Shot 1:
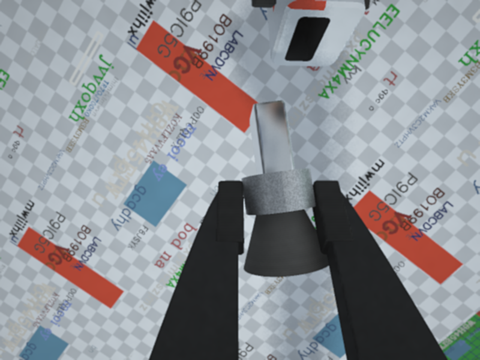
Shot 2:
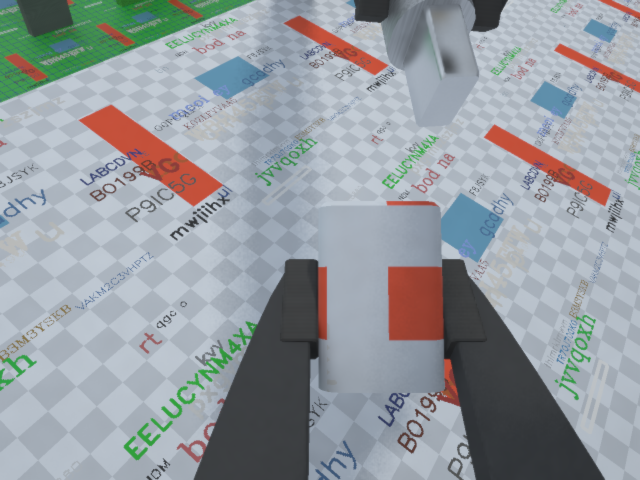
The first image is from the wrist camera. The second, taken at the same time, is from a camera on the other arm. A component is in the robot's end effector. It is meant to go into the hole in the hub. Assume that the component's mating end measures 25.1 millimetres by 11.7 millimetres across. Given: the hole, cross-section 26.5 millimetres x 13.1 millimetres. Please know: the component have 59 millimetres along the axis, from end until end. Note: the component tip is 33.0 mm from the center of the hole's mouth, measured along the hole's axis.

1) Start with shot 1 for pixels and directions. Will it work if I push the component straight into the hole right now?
No. Swing the component's back end 2.6° left and 14.8° towards the camera, pivoting on its tip. Twist it 5.1° clockwise, as seen from its back end. Shift the component 18.8 mm right and 5.1 mm away from the camera. Then slide it straight in.
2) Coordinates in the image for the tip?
x=265, y=110
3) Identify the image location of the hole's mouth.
x=305, y=41
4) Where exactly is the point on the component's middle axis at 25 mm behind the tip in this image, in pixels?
x=274, y=173
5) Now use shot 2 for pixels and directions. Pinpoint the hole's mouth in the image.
x=383, y=211
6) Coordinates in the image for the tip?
x=446, y=103
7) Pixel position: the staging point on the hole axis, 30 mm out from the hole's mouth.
x=382, y=112
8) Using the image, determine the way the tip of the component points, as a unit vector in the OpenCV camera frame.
[0.12, 0.94, -0.31]
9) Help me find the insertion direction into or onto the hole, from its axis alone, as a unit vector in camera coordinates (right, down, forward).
[0.00, 1.00, -0.08]
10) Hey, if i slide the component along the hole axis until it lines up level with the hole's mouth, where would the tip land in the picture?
x=448, y=212
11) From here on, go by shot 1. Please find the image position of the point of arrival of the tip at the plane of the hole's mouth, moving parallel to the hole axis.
x=260, y=40
